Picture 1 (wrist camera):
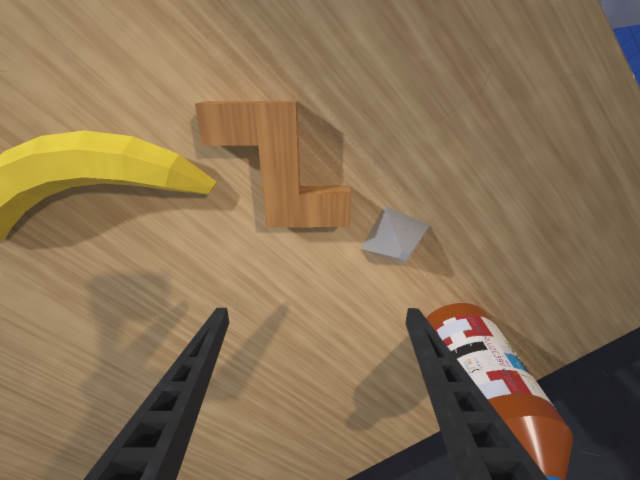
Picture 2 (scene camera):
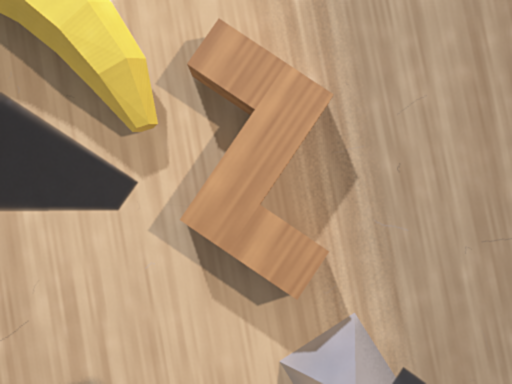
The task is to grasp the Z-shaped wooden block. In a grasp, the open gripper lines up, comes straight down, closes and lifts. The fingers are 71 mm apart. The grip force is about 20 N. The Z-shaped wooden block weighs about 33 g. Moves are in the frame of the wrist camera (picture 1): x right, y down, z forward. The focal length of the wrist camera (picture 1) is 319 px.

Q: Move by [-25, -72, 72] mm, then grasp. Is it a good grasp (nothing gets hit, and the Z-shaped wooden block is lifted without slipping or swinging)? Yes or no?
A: Yes
